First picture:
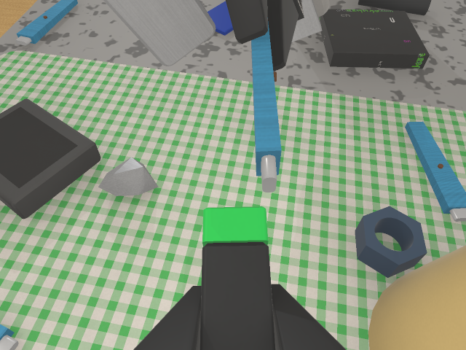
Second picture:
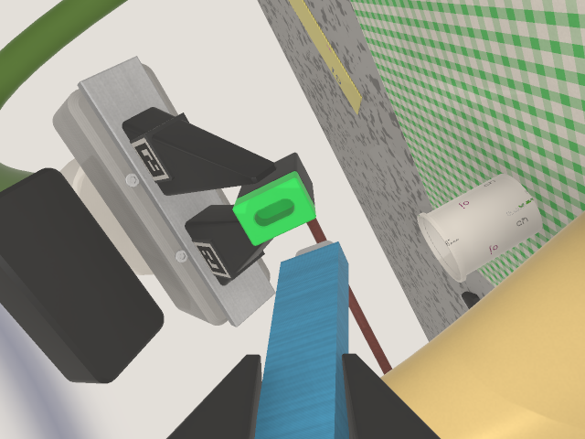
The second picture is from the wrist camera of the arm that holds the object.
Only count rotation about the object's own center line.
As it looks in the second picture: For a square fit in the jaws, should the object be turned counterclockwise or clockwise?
clockwise
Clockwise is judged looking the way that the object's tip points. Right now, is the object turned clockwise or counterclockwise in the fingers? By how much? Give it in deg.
23 degrees counterclockwise
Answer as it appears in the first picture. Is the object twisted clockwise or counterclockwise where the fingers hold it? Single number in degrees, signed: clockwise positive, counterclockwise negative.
23
